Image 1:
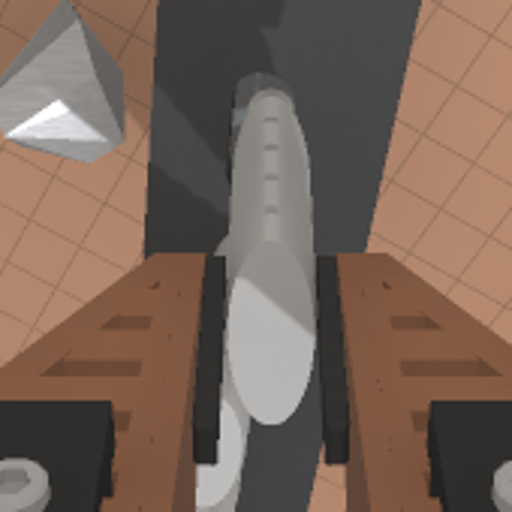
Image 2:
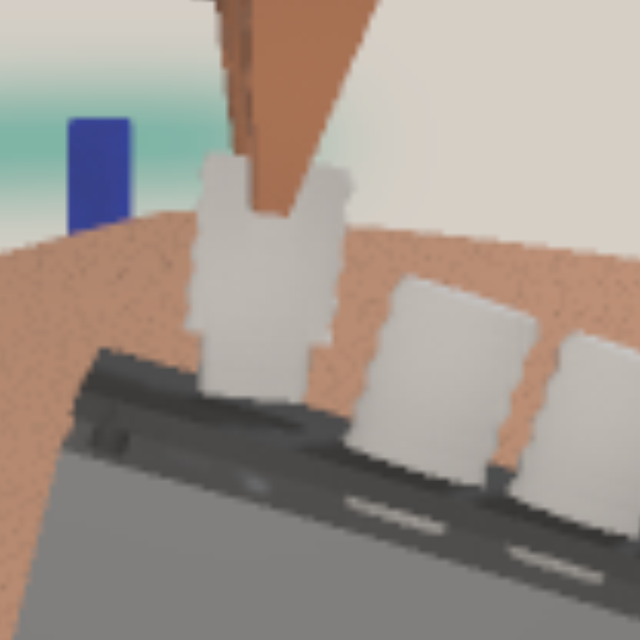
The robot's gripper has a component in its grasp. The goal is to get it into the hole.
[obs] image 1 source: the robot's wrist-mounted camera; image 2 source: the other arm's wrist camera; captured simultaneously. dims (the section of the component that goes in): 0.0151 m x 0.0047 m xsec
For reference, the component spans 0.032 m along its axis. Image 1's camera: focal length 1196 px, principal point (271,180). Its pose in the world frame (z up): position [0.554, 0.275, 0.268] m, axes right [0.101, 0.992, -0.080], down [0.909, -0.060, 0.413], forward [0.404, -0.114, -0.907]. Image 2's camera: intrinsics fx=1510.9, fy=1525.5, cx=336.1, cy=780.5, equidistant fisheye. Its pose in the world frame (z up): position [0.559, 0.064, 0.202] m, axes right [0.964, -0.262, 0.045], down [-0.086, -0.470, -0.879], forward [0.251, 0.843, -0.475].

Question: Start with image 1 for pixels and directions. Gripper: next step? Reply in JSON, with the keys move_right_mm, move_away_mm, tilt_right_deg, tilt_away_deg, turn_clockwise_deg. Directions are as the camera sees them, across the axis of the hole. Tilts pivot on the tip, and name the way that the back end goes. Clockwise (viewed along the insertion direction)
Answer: {"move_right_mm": -1.6, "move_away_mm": 0.2, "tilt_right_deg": -5, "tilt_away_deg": 10, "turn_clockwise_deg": 7}
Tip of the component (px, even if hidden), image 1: (271,149)
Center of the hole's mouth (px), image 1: (258,136)
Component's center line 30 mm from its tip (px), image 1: (271,320)
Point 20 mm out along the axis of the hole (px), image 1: (232,263)
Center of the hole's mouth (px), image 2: (246,413)
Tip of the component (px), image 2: (250,396)
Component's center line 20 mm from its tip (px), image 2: (268,250)
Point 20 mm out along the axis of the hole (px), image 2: (289,273)
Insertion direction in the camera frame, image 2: [-0.30, 0.84, 0.45]
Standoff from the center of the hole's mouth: 2.0 mm
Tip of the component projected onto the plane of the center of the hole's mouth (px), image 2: (246,409)
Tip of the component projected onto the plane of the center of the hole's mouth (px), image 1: (273,138)
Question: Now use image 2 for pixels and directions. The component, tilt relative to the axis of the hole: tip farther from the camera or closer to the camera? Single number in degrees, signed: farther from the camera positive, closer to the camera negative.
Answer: -4.9
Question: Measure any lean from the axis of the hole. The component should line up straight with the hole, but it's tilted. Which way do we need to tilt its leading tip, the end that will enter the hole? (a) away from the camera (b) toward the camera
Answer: a
